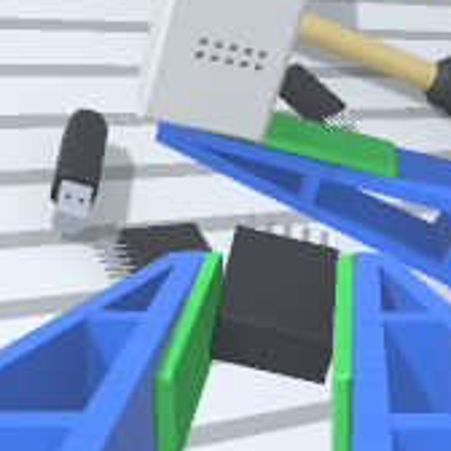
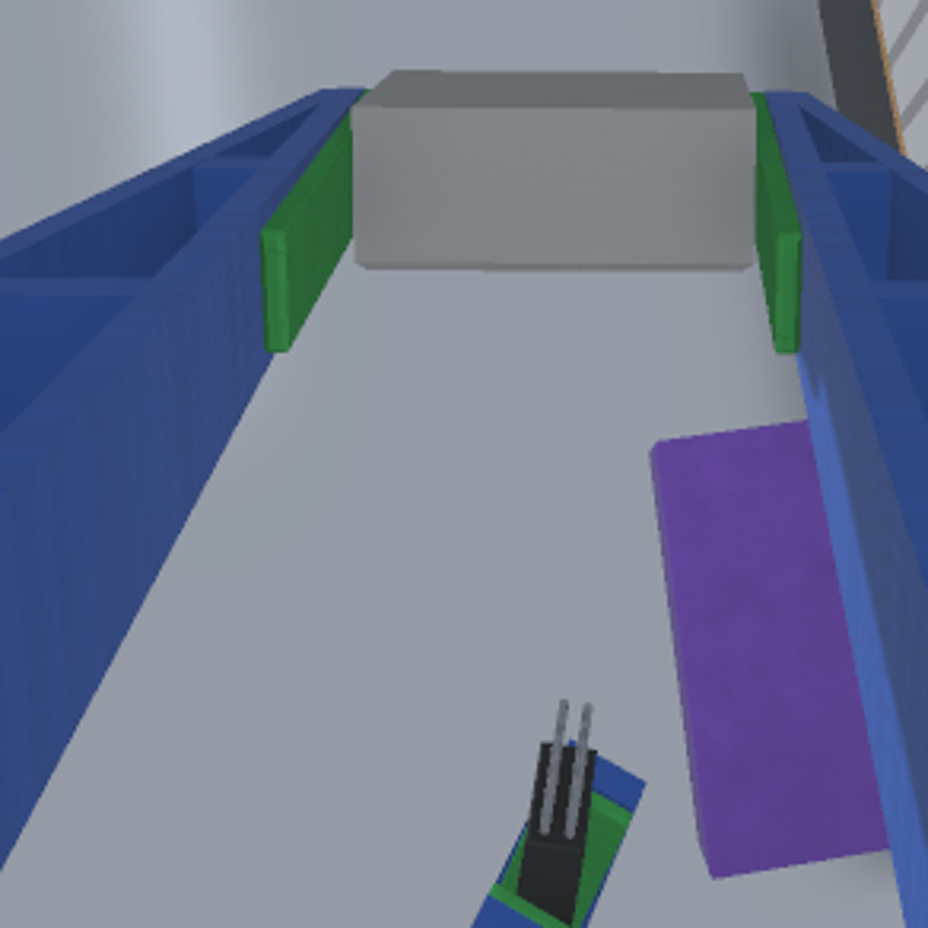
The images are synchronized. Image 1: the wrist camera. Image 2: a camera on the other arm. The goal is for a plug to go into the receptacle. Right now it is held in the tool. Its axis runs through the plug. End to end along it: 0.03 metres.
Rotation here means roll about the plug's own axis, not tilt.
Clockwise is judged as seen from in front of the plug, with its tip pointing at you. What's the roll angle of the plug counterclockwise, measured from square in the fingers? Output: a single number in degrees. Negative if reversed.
15

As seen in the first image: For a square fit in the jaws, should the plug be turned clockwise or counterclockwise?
Counterclockwise

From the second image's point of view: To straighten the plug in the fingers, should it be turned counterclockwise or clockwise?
Clockwise
